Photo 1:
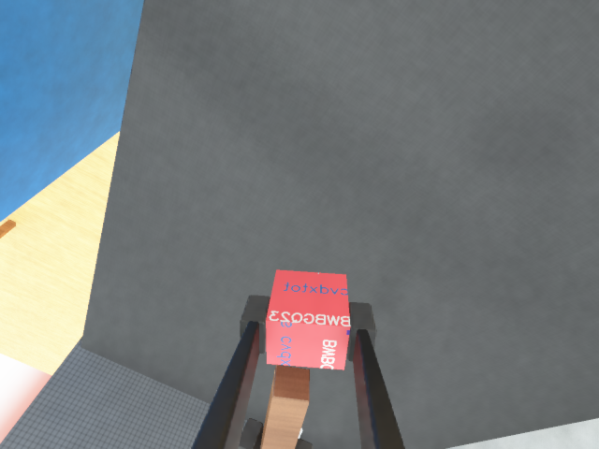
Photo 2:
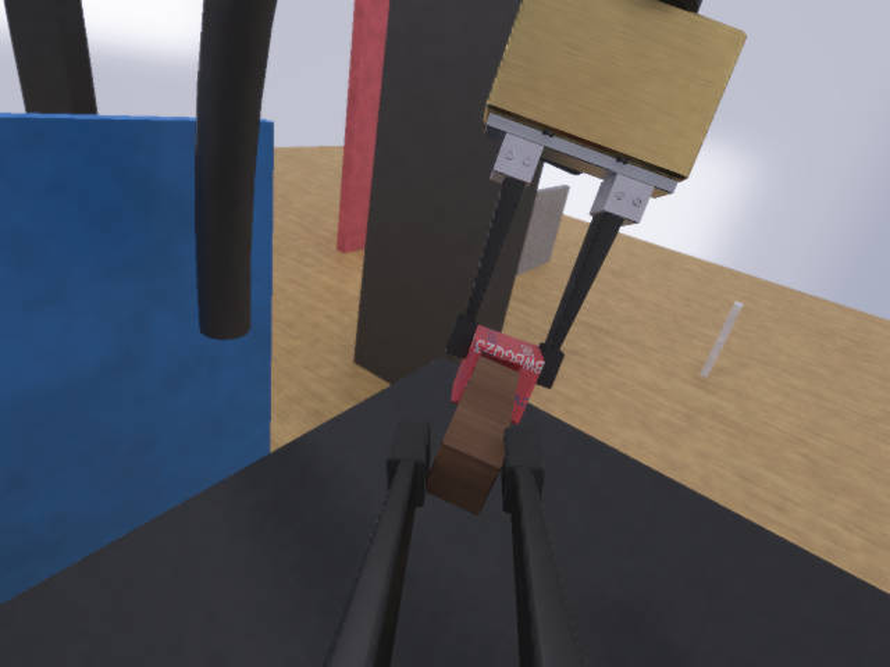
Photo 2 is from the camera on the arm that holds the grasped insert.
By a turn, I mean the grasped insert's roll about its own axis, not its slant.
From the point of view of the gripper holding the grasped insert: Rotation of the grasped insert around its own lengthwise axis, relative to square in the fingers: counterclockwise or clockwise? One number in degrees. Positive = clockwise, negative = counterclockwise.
19
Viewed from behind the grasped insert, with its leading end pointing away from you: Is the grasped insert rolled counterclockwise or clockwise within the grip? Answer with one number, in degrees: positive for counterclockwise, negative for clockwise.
-19
